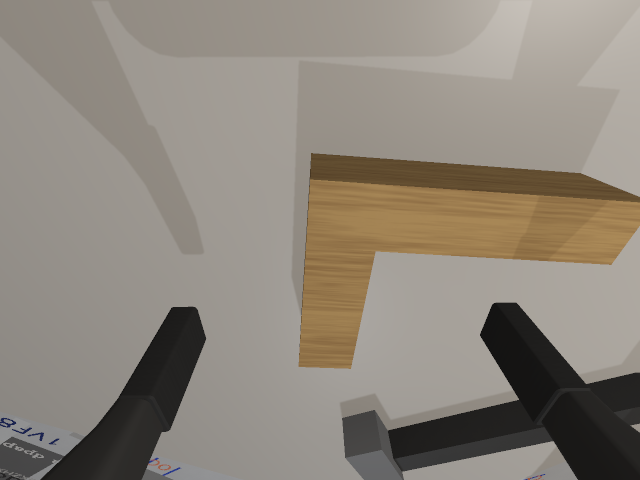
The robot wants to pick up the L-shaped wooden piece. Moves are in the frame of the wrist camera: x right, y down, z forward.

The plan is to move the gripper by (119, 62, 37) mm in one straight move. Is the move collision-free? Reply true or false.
false

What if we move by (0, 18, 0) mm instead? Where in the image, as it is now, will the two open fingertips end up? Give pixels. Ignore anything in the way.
(202, 372) and (484, 368)

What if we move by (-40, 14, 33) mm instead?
(146, 332) and (363, 329)

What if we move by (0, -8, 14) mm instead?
(216, 293) and (465, 290)
